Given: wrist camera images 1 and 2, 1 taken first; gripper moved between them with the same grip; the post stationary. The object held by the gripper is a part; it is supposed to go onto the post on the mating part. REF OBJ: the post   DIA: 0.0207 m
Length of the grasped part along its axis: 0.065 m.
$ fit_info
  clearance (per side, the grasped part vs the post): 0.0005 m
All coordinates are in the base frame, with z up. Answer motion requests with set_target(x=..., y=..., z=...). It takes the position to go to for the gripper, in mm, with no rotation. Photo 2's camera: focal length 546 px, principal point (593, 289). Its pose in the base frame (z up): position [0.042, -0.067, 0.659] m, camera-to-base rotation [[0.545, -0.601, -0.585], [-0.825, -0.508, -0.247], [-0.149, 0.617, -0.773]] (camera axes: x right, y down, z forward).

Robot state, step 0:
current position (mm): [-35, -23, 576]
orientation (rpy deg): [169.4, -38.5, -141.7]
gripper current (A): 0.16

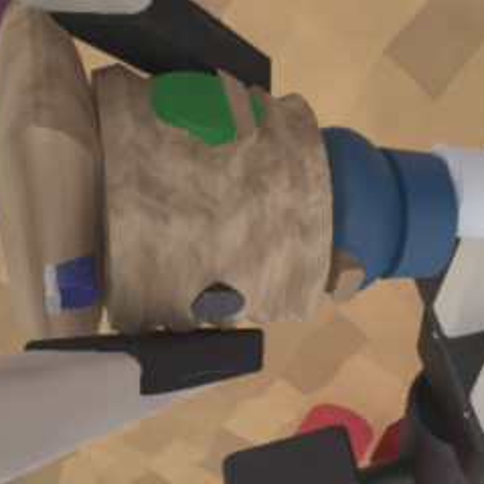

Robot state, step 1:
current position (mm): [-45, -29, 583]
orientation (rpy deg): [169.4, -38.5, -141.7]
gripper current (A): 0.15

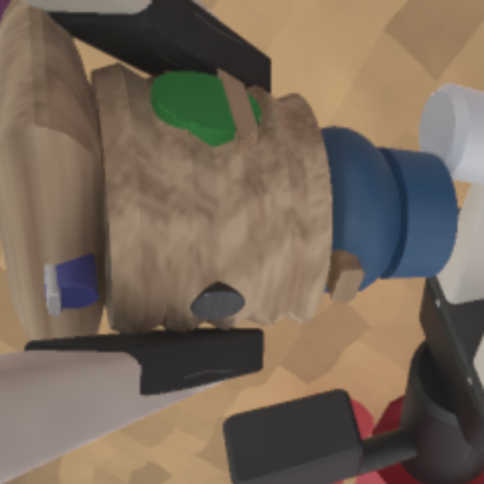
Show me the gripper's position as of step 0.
[-35, -23, 576]
